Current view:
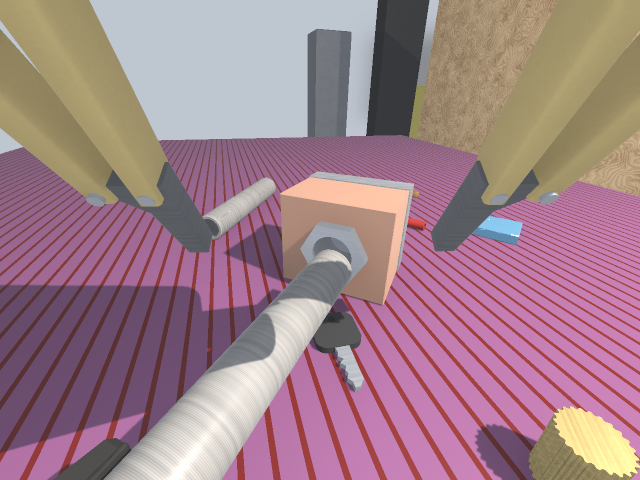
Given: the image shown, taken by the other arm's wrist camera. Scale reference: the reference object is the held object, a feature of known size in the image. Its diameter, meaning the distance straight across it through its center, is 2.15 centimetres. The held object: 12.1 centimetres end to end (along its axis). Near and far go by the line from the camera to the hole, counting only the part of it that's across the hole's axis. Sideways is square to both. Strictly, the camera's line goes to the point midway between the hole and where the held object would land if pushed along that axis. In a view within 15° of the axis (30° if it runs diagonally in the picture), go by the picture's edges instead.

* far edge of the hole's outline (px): (321, 269)
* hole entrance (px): (331, 256)
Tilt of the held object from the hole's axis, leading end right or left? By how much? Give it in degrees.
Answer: right, 1°
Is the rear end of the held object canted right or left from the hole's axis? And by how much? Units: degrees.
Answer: left, 1°
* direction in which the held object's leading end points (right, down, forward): [0.41, -0.40, 0.82]
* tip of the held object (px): (332, 268)
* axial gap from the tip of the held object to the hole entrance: 11.7 mm
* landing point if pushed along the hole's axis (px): (339, 257)
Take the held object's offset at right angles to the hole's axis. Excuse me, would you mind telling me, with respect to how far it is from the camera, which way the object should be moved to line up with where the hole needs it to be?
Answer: Farther from the camera
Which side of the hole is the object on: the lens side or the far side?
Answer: the lens side
